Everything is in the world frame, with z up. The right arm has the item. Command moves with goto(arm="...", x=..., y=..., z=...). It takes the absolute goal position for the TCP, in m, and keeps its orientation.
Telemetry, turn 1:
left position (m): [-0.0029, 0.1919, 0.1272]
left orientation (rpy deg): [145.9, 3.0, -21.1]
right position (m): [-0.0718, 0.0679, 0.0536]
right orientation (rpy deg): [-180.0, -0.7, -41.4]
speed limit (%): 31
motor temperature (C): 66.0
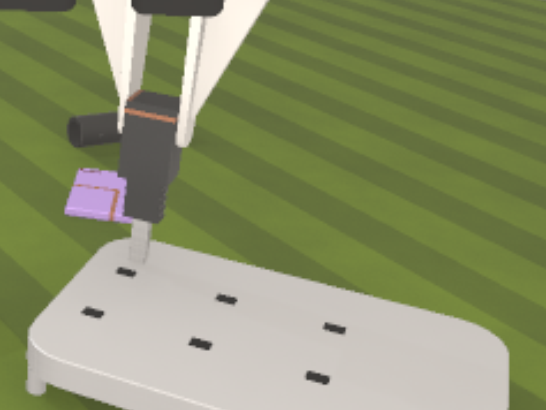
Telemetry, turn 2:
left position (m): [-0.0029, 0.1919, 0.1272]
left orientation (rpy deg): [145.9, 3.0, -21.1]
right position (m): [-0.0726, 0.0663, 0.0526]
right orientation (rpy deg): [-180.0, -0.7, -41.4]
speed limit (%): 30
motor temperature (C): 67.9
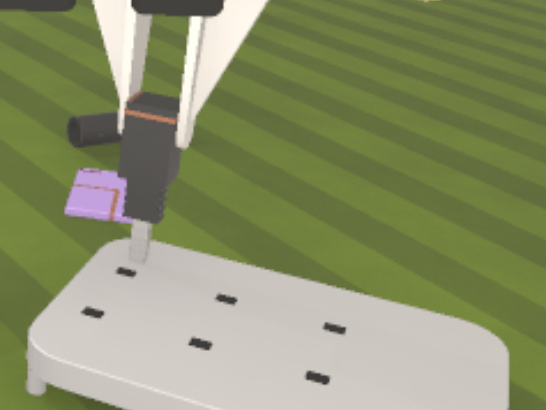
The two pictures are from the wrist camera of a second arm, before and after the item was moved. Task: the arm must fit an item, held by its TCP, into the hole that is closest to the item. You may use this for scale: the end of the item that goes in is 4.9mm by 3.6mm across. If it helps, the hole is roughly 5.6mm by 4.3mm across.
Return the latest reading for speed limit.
30%
